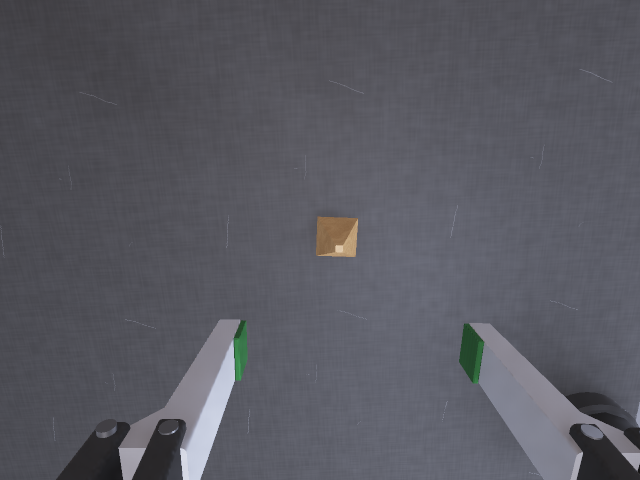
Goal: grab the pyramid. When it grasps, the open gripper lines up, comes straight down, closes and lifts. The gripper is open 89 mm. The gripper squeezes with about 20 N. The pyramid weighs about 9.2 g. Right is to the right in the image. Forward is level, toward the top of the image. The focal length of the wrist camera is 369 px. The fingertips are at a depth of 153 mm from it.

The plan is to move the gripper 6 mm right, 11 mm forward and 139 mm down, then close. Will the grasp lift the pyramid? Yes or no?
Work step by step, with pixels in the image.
Open fingertips: [287, 233] and [402, 235]
Their height above the table: 20 mm
Way in: clear.
The fingers overlap it by 15 mm from their tips.
Width at the pads: 16 mm
Once gripped, the pads press on it about 20° from head-on.
Weight: about 9.2 g
Center of mass: [337, 240], 4 mm horizontally from the middle of where it's gripped
The pads can hold that.
Answer: Yes

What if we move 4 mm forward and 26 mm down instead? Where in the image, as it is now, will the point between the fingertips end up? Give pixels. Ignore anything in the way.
[349, 305]

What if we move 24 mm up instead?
[361, 377]

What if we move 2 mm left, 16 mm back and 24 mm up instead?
[355, 416]

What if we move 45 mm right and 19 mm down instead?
[446, 319]

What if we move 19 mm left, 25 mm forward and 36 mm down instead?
[309, 256]

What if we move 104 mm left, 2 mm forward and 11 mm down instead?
[115, 324]

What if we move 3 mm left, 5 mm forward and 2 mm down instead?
[346, 327]

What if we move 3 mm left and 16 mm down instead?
[345, 323]
